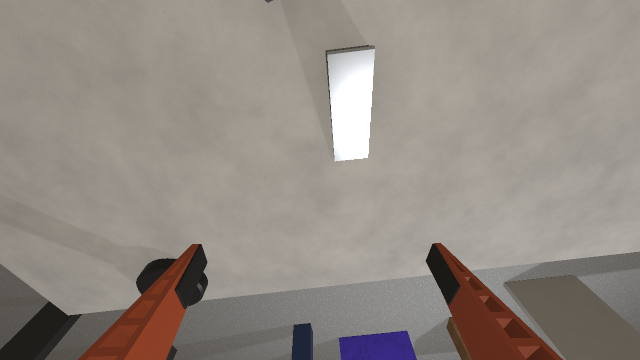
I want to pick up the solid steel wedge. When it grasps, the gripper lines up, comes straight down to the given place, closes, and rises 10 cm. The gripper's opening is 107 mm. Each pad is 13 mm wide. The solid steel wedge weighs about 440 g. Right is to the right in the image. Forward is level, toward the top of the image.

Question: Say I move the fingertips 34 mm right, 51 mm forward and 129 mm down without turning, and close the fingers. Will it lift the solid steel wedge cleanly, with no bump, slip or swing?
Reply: Yes.
